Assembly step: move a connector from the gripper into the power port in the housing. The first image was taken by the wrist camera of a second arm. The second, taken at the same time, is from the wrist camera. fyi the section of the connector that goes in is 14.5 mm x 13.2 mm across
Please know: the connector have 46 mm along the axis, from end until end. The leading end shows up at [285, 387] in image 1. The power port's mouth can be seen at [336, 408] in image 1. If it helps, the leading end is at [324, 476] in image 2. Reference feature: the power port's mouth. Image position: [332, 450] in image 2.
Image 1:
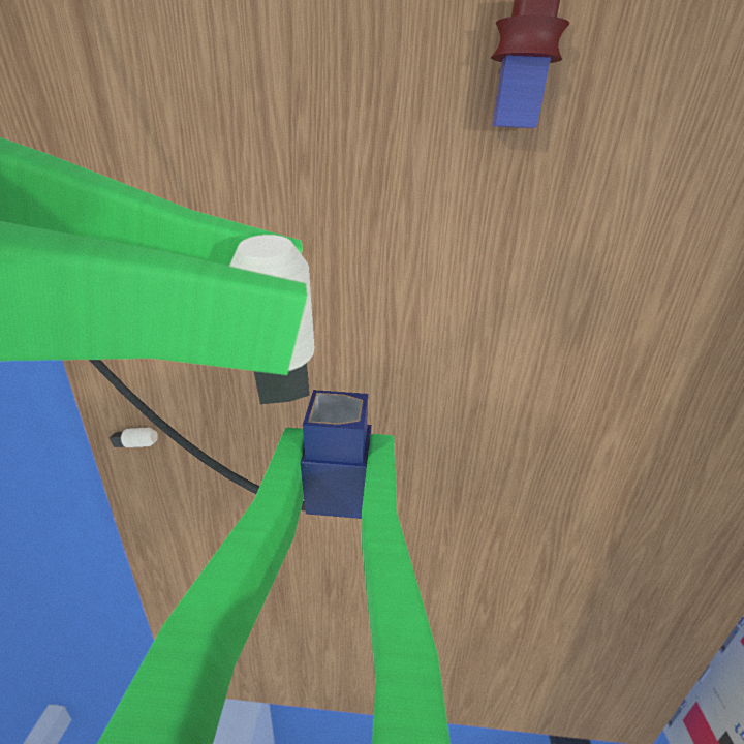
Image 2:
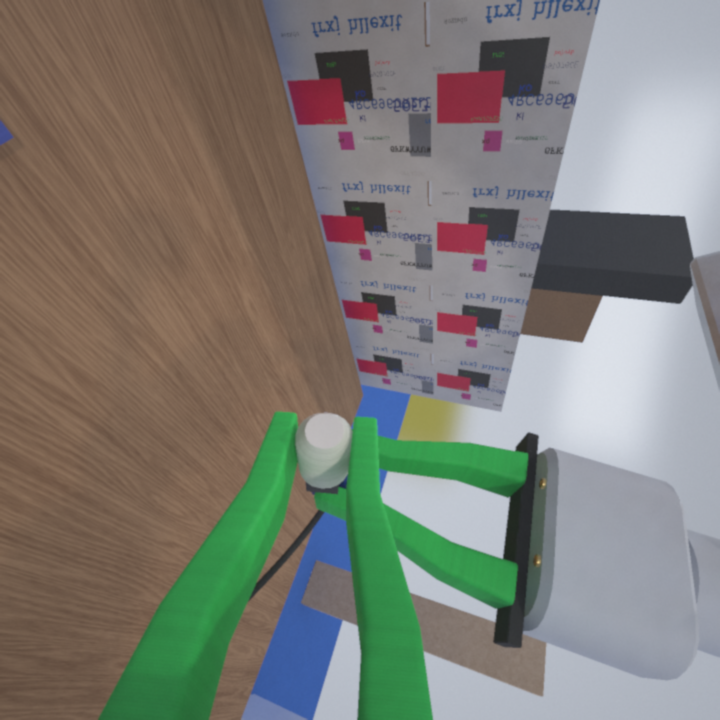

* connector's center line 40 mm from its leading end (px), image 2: [324, 437]
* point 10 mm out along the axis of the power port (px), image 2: [331, 441]

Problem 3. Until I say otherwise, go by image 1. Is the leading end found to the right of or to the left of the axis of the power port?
left

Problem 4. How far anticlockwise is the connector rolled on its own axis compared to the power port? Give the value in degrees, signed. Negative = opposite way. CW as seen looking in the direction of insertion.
14

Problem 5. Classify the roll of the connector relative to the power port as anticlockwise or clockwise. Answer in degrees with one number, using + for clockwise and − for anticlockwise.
-14
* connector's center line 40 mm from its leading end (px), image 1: [268, 268]

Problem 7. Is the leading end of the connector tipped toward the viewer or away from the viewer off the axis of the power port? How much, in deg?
away, 4 deg

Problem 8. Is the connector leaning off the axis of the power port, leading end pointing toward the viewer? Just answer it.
no
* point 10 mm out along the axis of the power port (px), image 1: [336, 384]
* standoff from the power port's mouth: 9 mm
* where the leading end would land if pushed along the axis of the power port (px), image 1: [287, 410]
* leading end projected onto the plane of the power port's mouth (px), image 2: [325, 483]

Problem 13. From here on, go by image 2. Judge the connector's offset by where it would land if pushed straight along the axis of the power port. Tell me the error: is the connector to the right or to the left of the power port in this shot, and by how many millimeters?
To the left, 5 millimeters

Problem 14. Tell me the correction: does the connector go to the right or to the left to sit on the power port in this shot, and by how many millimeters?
To the right, 5 millimeters

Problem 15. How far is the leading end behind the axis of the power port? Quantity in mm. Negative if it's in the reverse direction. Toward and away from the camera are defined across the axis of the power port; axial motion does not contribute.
-15

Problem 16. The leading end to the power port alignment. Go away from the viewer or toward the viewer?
away
